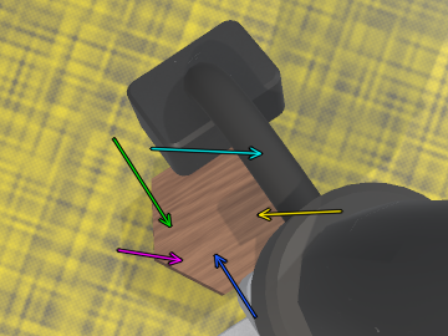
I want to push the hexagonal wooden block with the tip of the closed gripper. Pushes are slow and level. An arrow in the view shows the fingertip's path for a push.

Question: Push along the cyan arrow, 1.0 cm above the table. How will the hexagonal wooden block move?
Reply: It slides, and turns clockwise by about 30° (seen from above).
